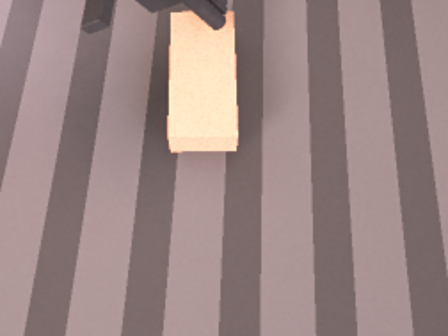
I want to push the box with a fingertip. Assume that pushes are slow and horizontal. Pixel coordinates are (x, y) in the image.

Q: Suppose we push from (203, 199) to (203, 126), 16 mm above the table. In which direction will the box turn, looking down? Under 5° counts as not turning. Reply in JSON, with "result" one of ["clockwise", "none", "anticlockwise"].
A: {"result": "none"}
